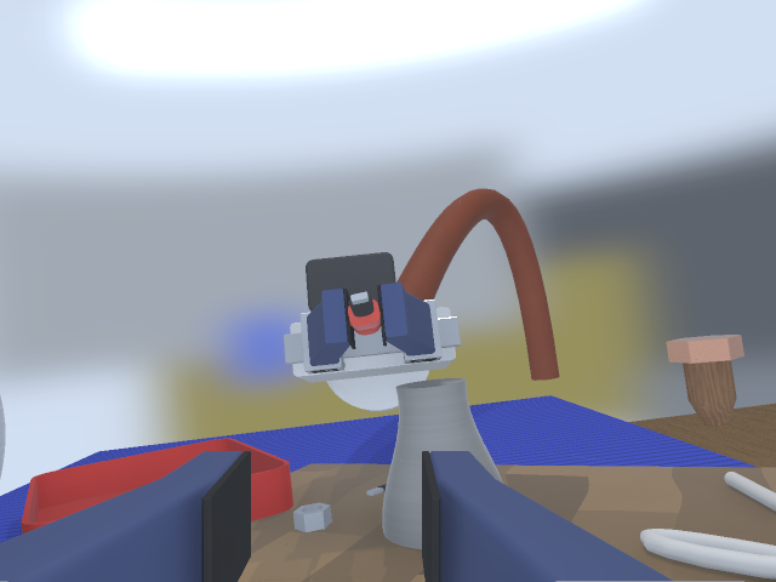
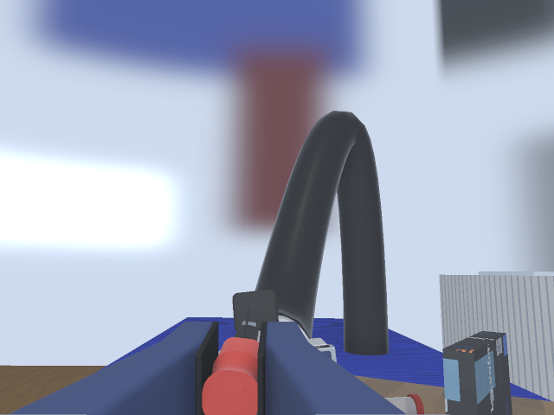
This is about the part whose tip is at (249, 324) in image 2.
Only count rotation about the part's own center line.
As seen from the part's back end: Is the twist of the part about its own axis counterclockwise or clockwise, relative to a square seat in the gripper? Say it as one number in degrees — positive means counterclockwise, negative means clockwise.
-7
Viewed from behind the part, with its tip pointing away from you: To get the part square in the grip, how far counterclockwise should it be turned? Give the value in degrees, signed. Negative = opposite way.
7
